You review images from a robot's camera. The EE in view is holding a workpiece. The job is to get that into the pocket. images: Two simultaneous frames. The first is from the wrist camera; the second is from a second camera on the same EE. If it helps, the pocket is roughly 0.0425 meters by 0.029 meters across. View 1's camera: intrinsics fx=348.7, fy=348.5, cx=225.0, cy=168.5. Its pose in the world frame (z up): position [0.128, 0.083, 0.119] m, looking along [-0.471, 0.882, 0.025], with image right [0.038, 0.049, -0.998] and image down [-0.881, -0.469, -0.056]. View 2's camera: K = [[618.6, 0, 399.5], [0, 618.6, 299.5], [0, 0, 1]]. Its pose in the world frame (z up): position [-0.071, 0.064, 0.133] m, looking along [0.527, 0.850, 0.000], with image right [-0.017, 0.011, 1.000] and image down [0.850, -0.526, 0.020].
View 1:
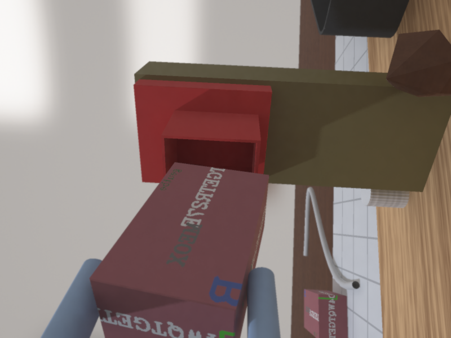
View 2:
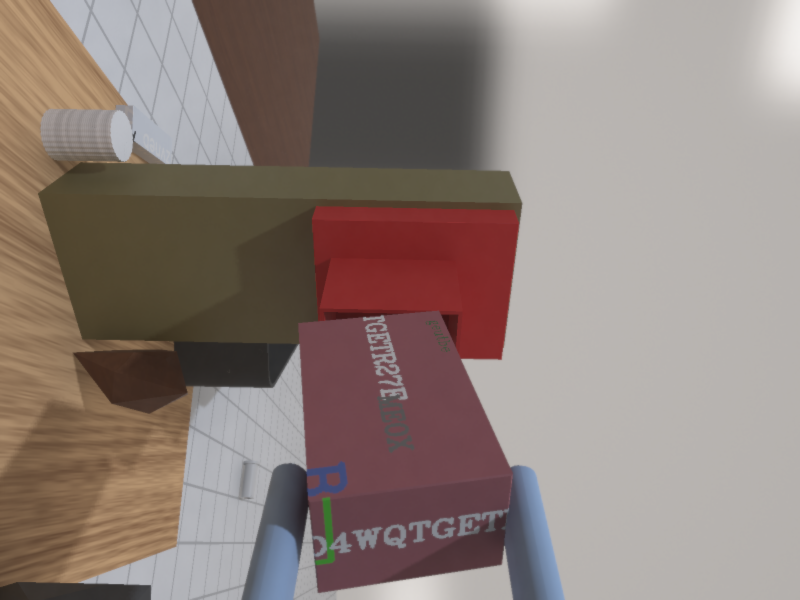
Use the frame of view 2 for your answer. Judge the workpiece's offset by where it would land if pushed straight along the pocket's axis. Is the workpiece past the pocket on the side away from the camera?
No

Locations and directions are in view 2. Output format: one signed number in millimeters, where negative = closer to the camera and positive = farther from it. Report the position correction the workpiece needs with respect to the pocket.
6
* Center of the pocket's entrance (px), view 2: (390, 350)
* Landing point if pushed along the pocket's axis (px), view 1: (222, 181)
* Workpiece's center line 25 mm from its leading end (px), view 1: (205, 230)
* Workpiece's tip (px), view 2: (370, 355)
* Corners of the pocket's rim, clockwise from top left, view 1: (164, 137), (257, 143), (253, 197), (166, 192)
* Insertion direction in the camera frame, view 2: [0.01, -0.52, 0.85]
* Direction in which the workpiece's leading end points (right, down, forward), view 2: [-0.17, -0.48, 0.86]
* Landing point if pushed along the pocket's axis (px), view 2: (372, 333)
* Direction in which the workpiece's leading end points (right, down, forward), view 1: [0.23, -0.49, 0.84]
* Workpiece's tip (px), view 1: (220, 195)

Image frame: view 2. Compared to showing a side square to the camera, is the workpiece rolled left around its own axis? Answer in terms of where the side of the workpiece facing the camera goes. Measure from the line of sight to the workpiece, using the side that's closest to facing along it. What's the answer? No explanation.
No
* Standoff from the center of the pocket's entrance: 12 mm

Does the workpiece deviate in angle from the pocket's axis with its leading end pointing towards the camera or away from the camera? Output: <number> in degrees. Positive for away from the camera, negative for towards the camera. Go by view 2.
2.9

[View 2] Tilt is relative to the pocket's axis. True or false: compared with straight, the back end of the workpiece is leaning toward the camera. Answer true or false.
true
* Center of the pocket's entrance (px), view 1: (210, 168)
